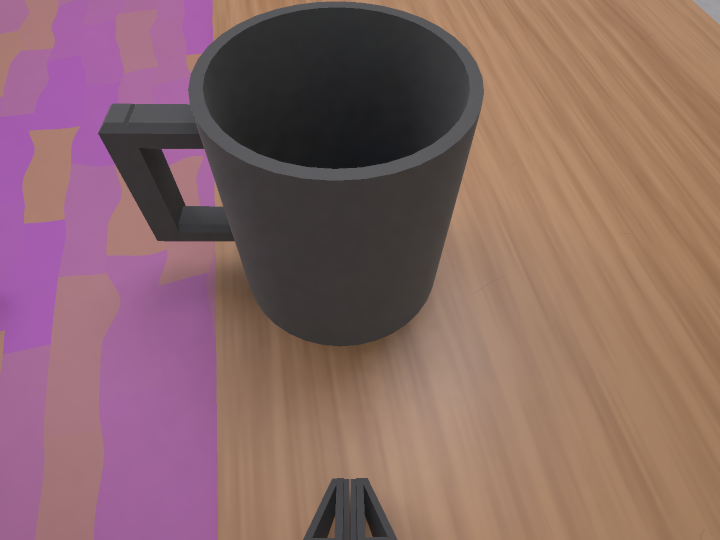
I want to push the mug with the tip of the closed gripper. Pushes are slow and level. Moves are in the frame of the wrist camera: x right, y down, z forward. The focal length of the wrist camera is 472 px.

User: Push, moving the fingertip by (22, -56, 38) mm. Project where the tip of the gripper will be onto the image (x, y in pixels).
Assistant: (410, 291)

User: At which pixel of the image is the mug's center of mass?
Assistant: (322, 200)

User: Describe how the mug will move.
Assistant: It slides, and turns counterclockwise by about 20° (seen from above).

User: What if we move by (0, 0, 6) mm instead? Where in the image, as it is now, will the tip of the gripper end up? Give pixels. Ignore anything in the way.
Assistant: (350, 481)
